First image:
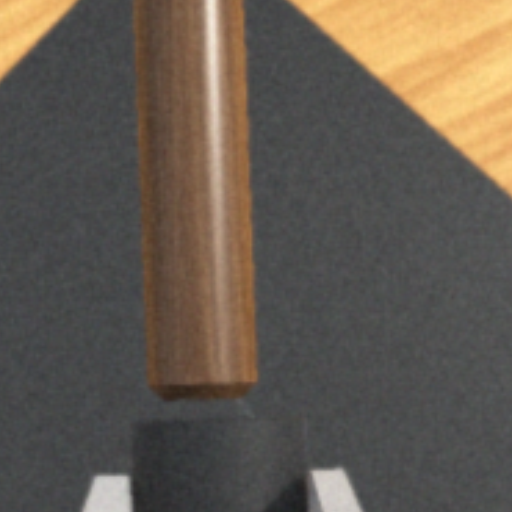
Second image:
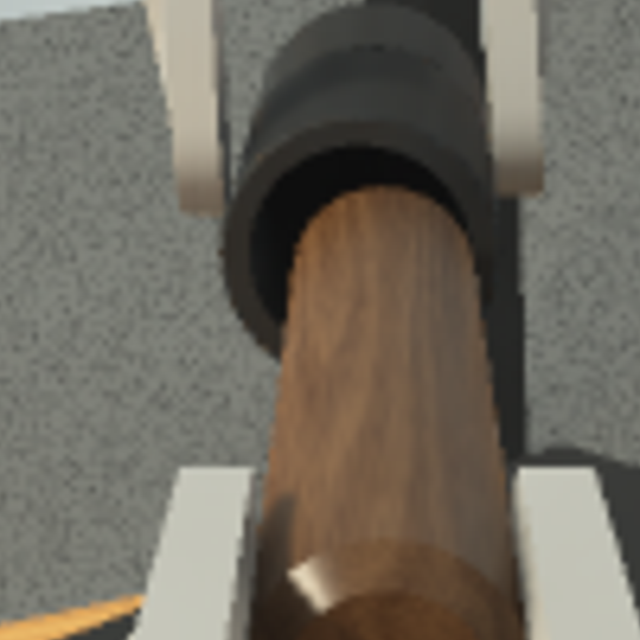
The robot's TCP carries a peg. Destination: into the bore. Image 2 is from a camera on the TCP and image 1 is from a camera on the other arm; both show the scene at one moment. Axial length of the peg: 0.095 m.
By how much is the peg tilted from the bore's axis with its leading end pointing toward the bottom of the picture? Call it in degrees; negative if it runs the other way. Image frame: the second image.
+1
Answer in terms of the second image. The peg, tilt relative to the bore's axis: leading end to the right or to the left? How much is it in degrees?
left, 1°
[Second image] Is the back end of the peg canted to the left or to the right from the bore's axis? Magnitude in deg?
right, 1°
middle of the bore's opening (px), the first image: [217, 418]
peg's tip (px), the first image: [202, 399]
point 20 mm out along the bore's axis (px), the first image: [214, 265]
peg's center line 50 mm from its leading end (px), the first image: [188, 21]
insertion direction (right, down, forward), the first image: [0.02, 1.00, -0.04]
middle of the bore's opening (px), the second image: [359, 253]
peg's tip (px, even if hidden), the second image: [383, 270]
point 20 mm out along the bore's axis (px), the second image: [353, 315]
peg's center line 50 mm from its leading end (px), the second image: [385, 439]
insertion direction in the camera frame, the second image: [0.10, -0.23, 0.97]
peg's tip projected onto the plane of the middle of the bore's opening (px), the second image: [383, 262]
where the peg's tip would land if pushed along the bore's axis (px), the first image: [203, 418]
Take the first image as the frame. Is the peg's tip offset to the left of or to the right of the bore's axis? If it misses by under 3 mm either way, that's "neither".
neither
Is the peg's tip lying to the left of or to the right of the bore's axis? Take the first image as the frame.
left
